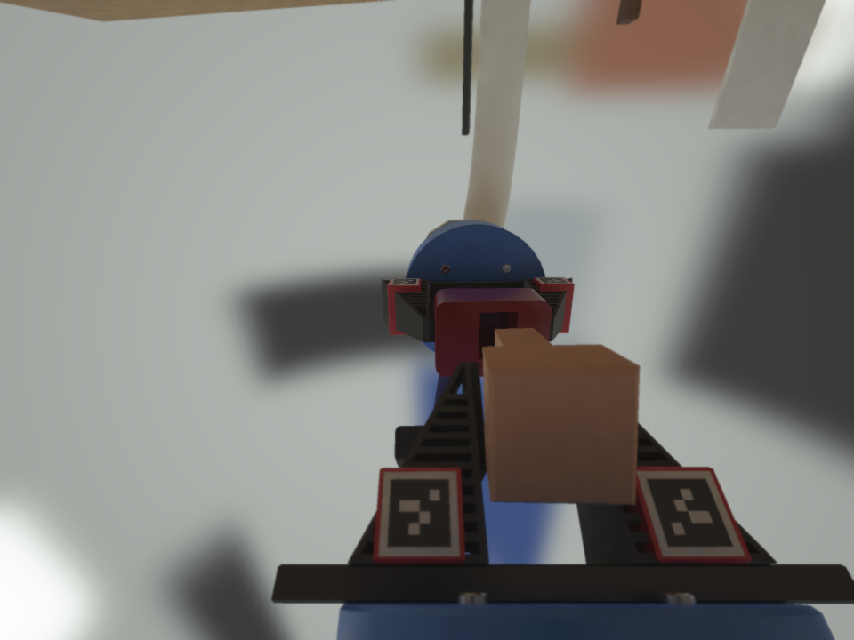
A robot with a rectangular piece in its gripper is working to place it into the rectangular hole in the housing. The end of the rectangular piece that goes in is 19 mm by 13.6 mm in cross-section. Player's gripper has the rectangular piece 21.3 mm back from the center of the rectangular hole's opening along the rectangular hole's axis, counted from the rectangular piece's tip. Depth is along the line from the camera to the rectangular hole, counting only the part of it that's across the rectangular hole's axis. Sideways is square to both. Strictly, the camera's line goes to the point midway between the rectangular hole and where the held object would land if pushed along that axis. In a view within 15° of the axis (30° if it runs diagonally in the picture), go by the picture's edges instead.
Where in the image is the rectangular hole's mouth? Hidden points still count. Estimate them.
(498, 336)
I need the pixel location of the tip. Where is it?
(514, 354)
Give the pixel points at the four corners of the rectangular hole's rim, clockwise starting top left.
(480, 312), (518, 312), (515, 359), (478, 359)
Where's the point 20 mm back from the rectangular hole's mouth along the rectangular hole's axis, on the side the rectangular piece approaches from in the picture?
(507, 356)
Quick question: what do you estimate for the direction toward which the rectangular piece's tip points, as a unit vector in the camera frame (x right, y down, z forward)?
[0.10, -0.14, 0.99]
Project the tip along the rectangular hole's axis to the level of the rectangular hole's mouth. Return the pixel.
(503, 333)
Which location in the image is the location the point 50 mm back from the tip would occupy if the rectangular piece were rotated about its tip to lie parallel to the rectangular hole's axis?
(558, 441)
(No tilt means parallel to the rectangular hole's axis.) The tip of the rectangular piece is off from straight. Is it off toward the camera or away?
away
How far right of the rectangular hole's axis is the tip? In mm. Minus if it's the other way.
2.4
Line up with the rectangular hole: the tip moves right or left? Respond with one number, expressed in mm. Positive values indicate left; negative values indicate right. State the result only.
2.4
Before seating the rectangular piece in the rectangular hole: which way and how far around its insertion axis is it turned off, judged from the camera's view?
counterclockwise 2°
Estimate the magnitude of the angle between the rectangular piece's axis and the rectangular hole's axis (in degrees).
12 degrees
